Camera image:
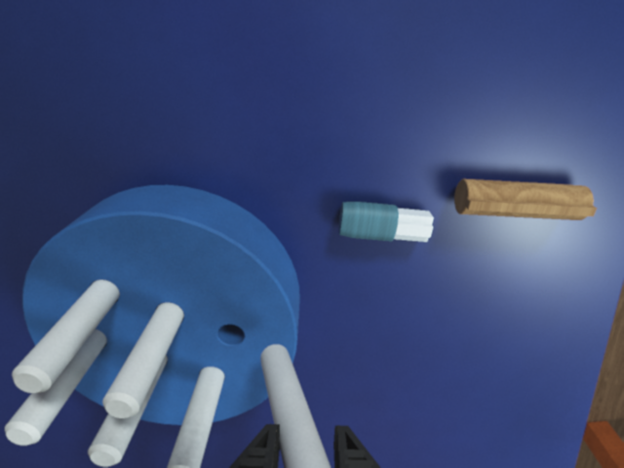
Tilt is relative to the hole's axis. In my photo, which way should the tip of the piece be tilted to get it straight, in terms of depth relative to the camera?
Toward the camera
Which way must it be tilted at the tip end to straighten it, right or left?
right
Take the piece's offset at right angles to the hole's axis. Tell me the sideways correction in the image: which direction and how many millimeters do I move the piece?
Left, 19.1 mm
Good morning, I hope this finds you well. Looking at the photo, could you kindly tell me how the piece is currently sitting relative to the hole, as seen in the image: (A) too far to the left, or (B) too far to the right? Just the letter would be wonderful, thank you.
B
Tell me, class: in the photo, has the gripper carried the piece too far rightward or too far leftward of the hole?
It has carried it too far rightward.
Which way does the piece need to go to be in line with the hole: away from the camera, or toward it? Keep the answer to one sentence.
It needs to go away from the camera.
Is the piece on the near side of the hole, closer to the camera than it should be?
Yes
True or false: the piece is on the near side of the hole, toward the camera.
True
